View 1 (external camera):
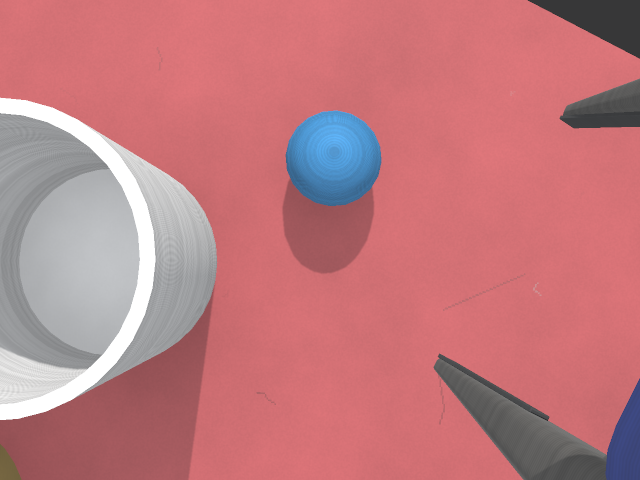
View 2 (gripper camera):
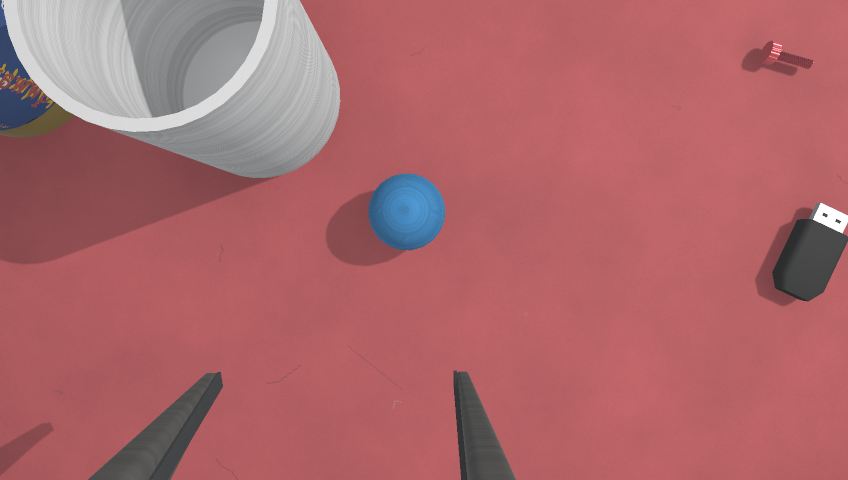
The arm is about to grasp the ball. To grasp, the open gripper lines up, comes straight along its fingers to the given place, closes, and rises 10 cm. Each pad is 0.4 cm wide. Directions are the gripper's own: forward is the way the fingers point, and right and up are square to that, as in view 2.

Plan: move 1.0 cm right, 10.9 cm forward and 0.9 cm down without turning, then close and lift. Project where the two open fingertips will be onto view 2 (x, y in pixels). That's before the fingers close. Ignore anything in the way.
(340, 248) and (465, 247)

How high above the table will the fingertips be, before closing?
1.2 cm

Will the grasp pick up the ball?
No
